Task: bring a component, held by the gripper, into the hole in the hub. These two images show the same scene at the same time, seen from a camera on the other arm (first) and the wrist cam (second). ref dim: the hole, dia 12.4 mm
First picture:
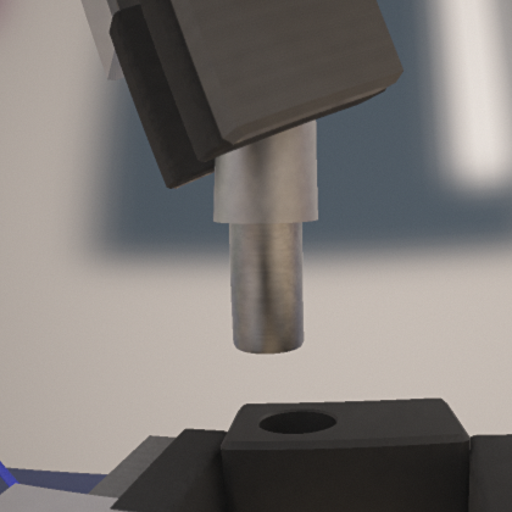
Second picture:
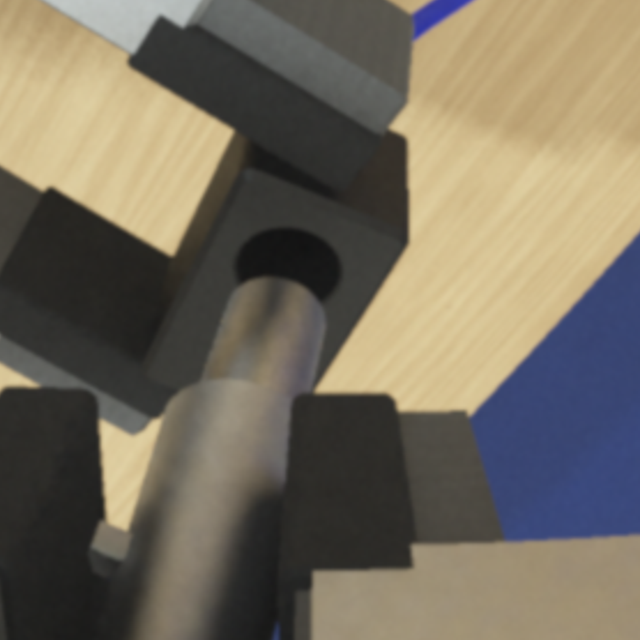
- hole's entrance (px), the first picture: (297, 420)
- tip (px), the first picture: (268, 344)
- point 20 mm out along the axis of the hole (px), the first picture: (292, 295)
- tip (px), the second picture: (276, 315)
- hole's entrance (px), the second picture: (287, 271)
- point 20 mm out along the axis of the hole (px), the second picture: (272, 389)
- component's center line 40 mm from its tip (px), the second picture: (191, 614)
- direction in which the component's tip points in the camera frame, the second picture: [0.14, -0.48, 0.87]
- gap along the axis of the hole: 12.8 mm
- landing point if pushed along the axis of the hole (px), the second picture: (286, 243)
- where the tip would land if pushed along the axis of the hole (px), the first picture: (273, 424)
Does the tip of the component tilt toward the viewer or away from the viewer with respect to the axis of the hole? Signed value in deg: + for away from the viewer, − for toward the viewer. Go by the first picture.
5
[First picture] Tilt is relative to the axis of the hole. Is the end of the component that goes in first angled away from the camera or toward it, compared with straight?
away
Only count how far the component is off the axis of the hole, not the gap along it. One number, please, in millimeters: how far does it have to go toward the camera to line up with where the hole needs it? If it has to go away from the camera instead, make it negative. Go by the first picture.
-1.5 mm
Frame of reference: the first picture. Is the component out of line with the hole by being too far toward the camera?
Yes
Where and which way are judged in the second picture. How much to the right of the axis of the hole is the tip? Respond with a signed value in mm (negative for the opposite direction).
-0.6
